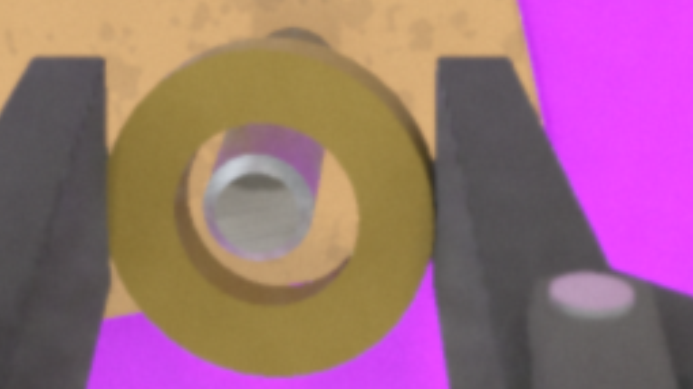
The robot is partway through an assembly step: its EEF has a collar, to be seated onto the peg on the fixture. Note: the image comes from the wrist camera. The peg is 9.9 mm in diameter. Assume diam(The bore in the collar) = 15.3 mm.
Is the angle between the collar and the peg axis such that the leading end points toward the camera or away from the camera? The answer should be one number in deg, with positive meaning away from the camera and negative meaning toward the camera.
1

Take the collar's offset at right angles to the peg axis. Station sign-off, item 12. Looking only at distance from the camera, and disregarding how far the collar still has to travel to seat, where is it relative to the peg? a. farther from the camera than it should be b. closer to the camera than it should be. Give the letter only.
b

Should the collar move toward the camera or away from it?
away

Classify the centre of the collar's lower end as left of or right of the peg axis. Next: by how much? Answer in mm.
right, 1.3 mm

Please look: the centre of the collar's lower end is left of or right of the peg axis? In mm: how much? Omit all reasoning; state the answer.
right, 1.3 mm

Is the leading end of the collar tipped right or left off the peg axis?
right

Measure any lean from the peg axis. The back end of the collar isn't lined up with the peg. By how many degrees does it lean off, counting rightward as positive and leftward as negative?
-7°

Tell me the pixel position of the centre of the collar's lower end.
(276,197)

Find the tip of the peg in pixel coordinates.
(256,213)

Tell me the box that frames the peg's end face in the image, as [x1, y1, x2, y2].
[215, 172, 298, 252]

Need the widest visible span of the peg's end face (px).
84 px

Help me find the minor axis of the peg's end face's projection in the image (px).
79 px

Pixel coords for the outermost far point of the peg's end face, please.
(247,251)

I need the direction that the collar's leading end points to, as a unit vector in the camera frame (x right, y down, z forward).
[0.18, -0.12, 0.98]

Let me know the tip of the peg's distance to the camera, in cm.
16.9 cm

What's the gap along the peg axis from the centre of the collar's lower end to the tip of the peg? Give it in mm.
7.2 mm

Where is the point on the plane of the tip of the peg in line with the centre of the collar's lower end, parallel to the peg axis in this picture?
(283,168)
